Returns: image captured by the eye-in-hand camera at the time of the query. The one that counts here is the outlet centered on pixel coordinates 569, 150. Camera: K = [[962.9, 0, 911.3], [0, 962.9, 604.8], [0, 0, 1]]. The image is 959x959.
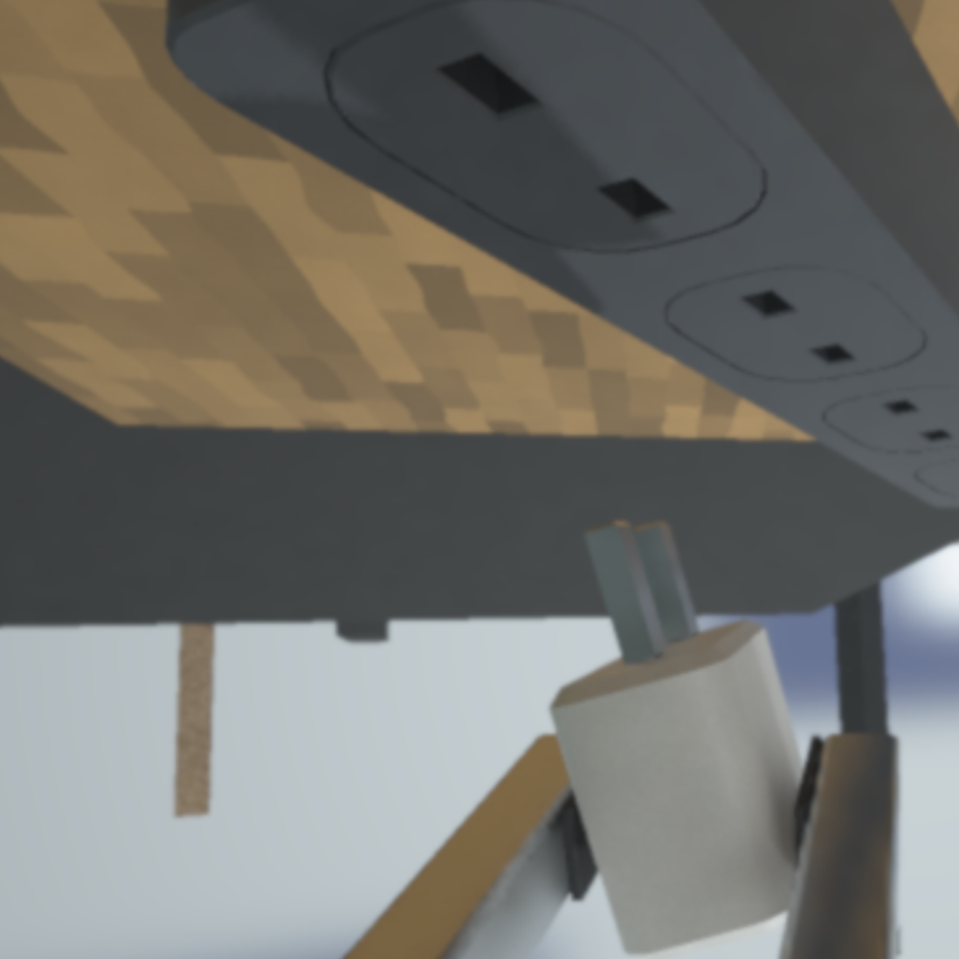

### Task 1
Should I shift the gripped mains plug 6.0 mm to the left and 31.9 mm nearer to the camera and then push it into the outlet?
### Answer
No. Tilt the gripped mains plug's rear end 15° to the left and 8° nearer to the camera, pivoting on its tip. Roll it 21° anticlockwise, as seen from its rear end. Then make that move, and guide it straight in.

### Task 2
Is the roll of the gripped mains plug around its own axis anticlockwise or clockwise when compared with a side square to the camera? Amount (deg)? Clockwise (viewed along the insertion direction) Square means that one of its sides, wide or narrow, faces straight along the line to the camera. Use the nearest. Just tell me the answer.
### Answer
anticlockwise, 14°
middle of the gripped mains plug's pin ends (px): (630, 525)
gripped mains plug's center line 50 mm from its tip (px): (733, 875)
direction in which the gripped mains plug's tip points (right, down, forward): [-0.26, -0.96, -0.09]
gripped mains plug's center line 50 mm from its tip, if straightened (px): (638, 909)
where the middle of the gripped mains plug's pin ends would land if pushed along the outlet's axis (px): (624, 289)
